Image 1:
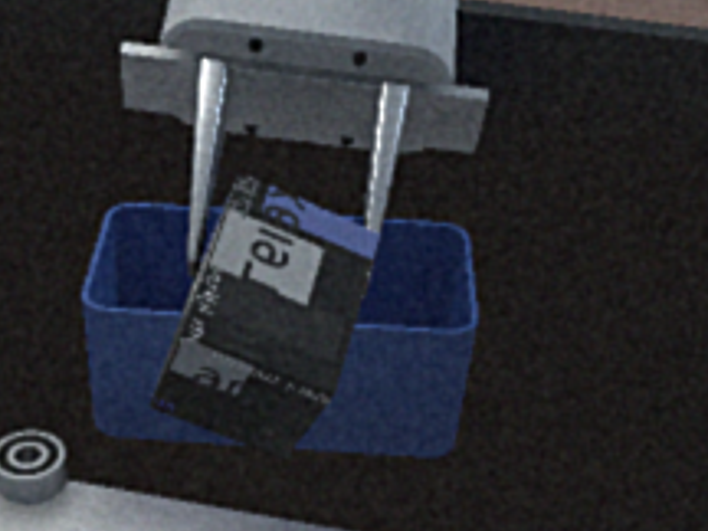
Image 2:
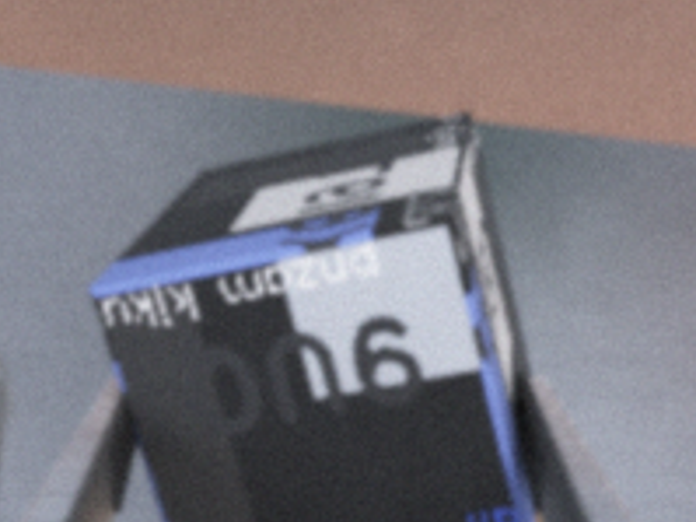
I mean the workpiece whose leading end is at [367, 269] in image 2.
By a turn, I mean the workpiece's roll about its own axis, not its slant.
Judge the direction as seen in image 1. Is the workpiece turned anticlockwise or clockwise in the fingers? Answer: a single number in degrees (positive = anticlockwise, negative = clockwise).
-15

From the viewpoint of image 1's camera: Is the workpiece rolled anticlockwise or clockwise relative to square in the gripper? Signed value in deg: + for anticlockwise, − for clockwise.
-15
